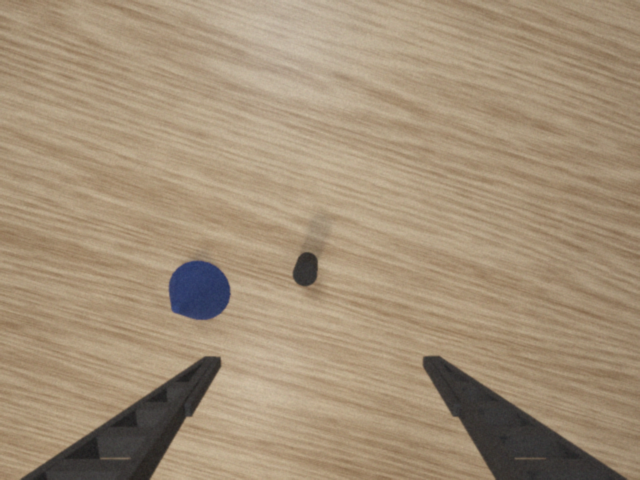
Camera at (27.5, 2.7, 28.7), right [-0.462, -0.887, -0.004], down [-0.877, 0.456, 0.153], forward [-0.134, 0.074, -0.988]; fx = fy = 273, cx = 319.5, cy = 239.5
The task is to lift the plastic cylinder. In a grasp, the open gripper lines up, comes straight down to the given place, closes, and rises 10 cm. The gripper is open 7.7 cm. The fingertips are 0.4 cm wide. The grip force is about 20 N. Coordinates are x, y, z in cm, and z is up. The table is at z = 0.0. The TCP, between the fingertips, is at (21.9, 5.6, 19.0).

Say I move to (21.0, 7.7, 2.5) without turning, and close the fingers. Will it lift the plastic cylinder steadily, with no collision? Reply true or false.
false
